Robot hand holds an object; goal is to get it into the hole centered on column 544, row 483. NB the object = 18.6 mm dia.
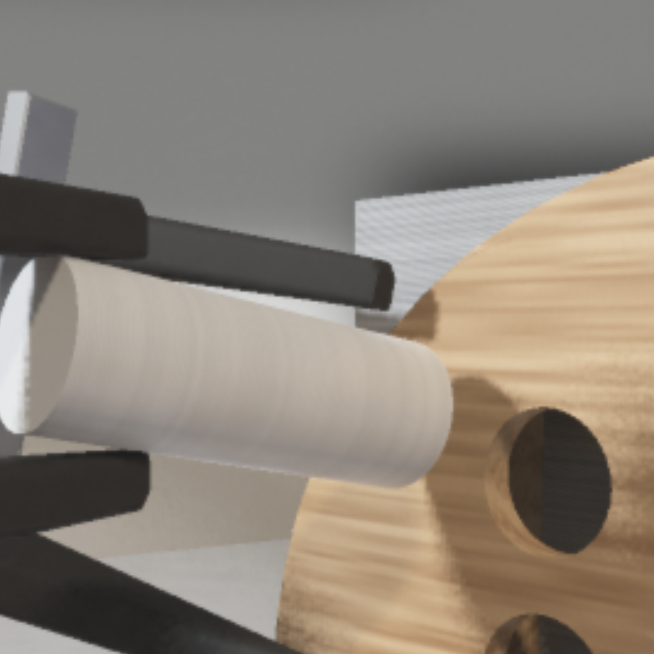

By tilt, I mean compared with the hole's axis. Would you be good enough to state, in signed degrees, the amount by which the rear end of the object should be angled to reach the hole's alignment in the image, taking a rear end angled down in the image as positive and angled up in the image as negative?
+11°
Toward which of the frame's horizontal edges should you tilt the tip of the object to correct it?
Toward the top edge
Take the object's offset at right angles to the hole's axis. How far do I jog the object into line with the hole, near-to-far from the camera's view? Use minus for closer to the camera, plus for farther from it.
-12 mm
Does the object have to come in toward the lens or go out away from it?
in
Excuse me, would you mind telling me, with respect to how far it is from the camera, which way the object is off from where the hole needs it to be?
Too far from the camera
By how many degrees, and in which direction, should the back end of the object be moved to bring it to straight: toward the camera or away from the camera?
3°, toward the camera
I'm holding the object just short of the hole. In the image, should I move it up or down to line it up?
down
